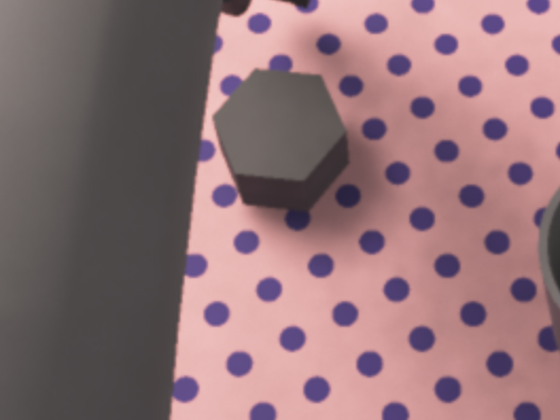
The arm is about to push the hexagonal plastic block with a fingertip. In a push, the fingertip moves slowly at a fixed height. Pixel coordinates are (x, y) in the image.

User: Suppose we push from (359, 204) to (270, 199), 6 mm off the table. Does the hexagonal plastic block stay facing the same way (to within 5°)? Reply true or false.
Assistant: false
